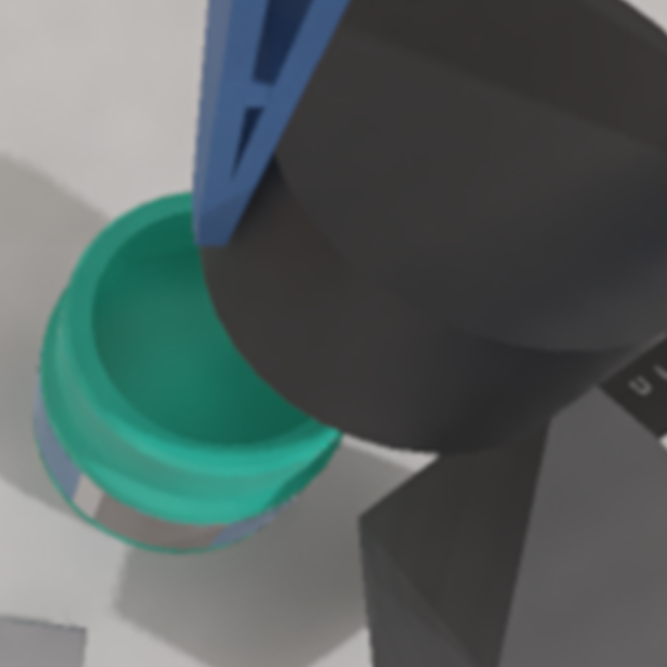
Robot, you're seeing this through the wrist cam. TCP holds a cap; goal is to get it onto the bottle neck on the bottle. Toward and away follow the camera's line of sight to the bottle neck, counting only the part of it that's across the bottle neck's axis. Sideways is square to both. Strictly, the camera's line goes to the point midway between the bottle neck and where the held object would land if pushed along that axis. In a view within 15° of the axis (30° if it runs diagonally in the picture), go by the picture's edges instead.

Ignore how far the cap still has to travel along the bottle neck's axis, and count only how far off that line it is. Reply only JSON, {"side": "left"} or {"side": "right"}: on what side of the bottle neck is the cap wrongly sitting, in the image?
{"side": "right"}
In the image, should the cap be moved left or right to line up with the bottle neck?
Left
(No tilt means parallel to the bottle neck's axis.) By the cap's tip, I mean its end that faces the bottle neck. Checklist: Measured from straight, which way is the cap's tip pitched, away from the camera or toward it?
The tip is pitched 5.0° toward the camera.
